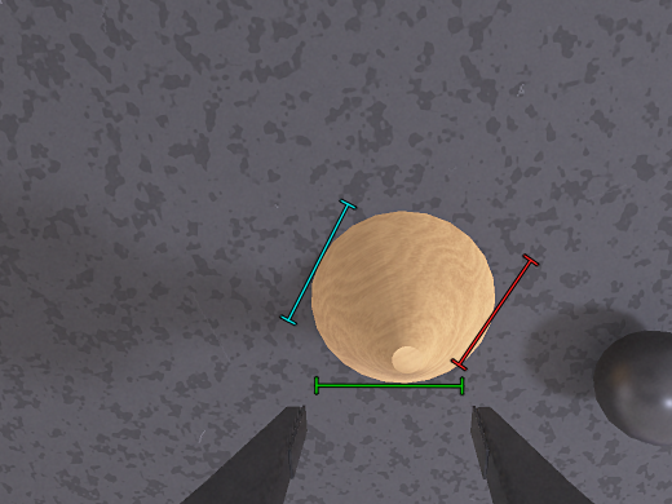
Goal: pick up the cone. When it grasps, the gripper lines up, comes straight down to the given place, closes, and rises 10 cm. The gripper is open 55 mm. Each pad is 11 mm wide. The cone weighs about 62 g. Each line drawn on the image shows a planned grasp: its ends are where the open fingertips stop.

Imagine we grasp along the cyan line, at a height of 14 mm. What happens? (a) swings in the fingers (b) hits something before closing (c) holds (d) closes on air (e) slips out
d
